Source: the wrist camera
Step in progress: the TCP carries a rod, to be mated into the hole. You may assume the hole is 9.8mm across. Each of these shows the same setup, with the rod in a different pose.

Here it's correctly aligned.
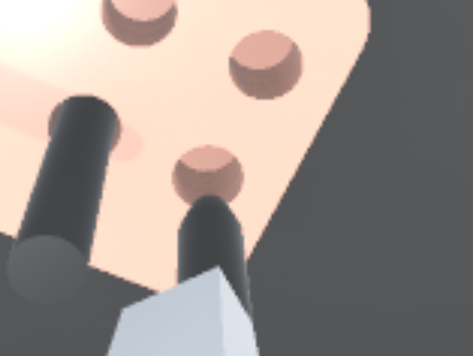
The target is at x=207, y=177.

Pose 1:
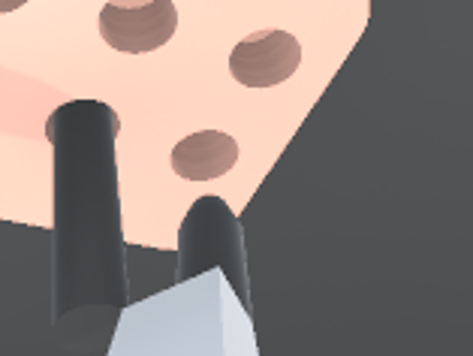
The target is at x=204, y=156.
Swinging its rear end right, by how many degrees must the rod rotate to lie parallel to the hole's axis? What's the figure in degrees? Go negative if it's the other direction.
+5.4
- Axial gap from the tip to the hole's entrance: 10.9 mm

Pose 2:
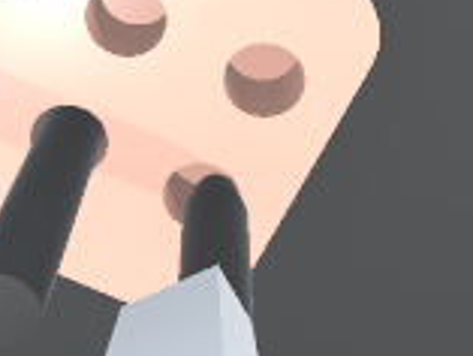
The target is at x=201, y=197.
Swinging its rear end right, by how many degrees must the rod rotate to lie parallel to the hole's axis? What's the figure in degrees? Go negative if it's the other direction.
-2.3
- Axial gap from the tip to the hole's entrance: 0.3 mm

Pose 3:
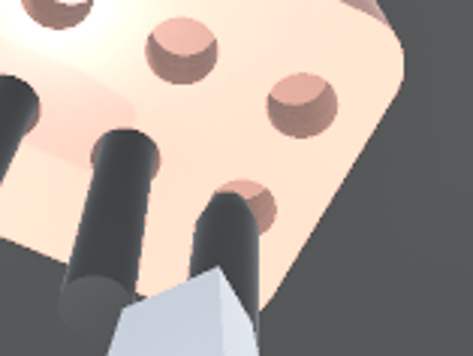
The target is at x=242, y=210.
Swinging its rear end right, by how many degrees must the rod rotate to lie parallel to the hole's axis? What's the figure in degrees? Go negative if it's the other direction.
+3.5
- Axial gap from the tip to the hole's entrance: 10.4 mm

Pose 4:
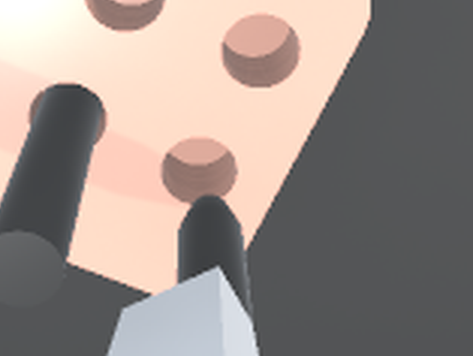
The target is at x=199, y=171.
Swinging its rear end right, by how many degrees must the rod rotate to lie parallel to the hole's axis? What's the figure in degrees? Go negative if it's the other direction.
0.0
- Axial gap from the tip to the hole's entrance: 2.5 mm

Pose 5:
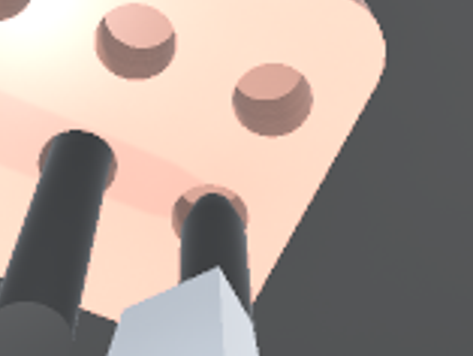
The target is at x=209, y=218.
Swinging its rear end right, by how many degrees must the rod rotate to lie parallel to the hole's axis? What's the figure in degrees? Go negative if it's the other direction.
0.0
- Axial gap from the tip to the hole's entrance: 0.2 mm

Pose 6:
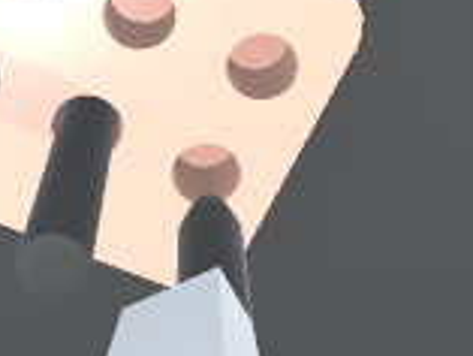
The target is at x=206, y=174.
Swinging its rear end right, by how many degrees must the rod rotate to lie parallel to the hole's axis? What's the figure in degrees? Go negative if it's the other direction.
+0.1
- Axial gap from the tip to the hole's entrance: 11.4 mm

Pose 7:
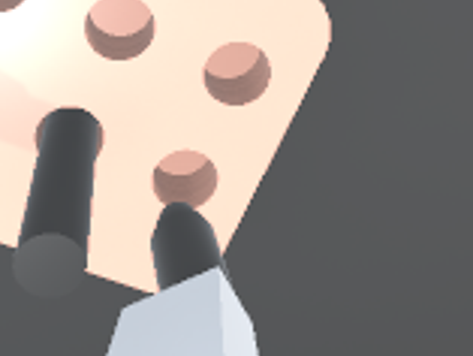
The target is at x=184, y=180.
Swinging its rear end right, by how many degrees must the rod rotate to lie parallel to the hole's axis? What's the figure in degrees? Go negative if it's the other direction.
-4.8
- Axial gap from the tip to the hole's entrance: 15.7 mm
